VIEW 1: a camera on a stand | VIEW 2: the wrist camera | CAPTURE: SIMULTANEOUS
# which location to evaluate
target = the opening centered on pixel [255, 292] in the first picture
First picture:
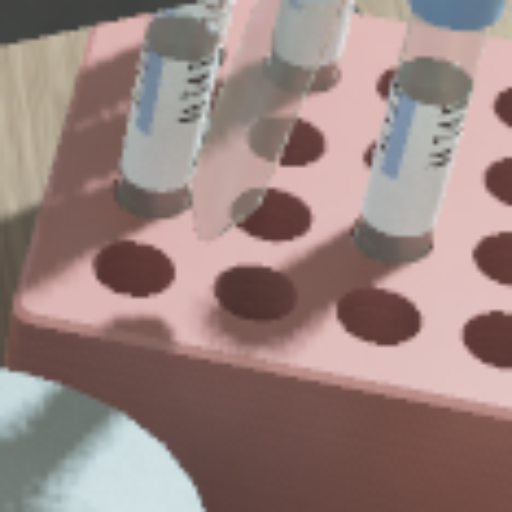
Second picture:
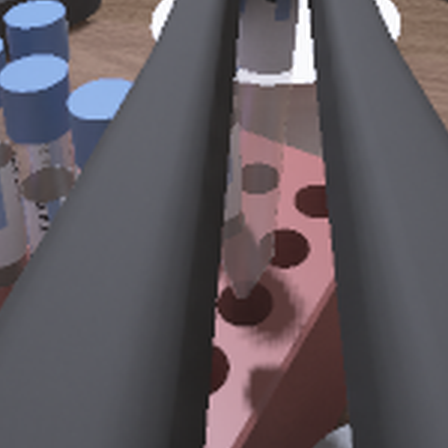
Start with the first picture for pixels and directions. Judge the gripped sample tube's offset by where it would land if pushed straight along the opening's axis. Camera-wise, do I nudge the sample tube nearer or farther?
farther
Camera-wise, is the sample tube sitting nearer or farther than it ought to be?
nearer
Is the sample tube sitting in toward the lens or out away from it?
in
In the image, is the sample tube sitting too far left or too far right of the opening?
Left
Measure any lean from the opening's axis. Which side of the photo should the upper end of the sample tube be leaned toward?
The left.
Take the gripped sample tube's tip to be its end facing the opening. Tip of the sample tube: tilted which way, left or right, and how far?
7° to the left
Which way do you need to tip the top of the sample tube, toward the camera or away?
away
